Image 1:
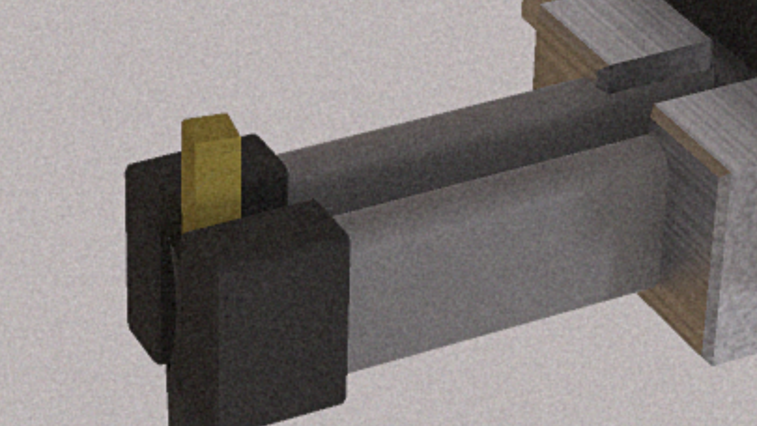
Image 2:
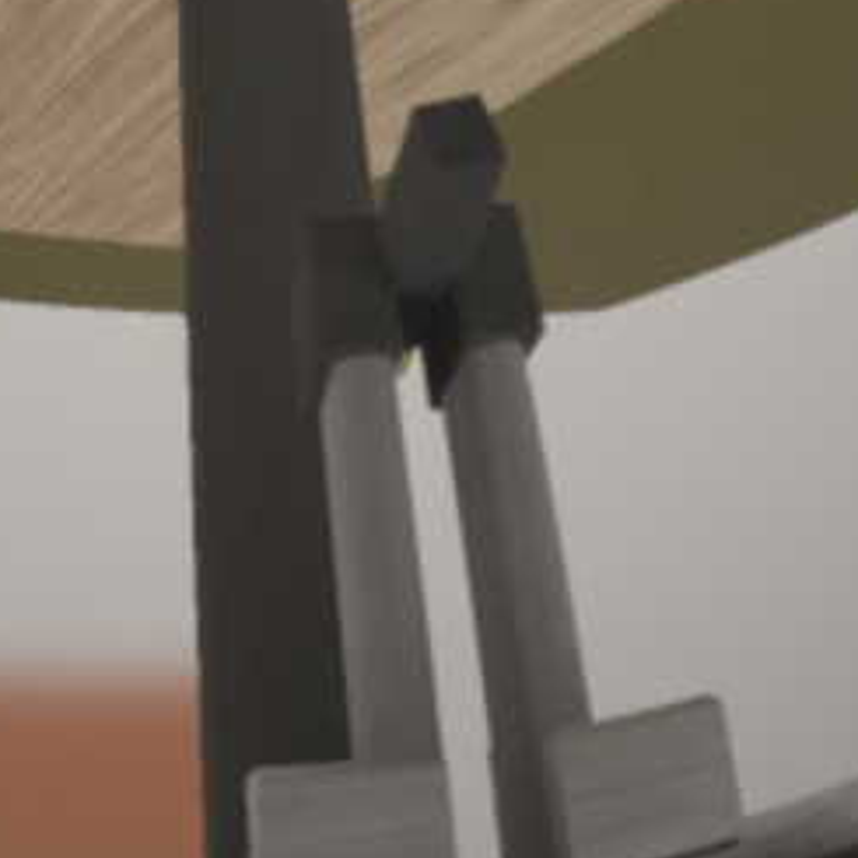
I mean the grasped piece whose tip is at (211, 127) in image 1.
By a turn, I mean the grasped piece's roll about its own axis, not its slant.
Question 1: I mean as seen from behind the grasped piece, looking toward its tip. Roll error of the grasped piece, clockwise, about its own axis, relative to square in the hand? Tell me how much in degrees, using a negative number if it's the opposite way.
-9
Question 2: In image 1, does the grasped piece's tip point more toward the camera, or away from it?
toward
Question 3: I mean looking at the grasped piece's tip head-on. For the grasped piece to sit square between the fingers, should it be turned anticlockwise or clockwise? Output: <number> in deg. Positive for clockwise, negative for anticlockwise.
-9
